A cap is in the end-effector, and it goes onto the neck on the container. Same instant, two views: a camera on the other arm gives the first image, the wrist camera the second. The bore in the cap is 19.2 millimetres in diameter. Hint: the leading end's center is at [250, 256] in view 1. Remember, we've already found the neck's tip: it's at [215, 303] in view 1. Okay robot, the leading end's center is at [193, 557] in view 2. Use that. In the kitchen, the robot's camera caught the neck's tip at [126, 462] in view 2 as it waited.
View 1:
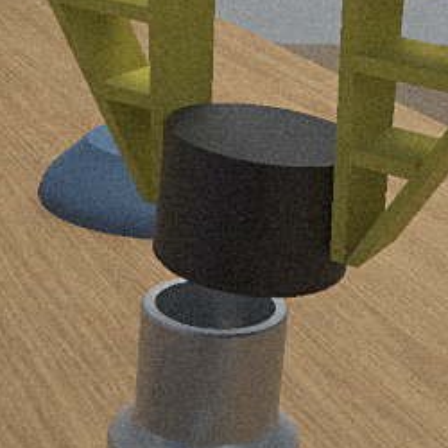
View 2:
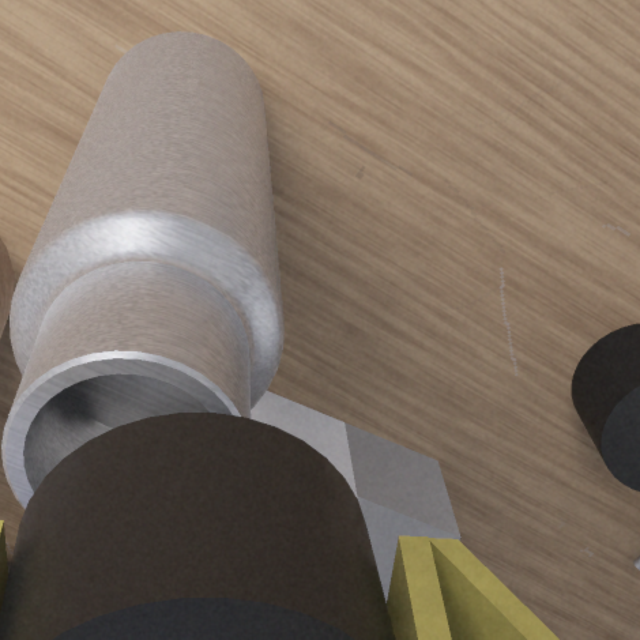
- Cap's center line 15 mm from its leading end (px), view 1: [267, 133]
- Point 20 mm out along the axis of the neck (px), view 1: [229, 143]
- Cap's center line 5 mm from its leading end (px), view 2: [194, 616]
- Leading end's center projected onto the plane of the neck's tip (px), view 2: [197, 479]
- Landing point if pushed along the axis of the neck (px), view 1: [244, 318]

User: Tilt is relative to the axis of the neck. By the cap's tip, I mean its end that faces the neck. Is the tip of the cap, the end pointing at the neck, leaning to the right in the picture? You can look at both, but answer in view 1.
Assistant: No

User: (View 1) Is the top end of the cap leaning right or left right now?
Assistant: Right

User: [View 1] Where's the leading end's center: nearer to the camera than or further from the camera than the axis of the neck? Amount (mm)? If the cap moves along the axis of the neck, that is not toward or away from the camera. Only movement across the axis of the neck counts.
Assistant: Nearer, 3.8 mm

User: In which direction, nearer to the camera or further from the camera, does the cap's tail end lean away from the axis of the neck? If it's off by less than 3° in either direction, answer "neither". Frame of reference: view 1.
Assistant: neither

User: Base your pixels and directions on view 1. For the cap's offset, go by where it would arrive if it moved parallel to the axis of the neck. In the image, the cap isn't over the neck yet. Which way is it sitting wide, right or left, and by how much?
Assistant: Right, 3.5 mm

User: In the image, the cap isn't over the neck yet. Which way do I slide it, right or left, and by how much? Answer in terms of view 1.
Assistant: Left, 3.5 mm
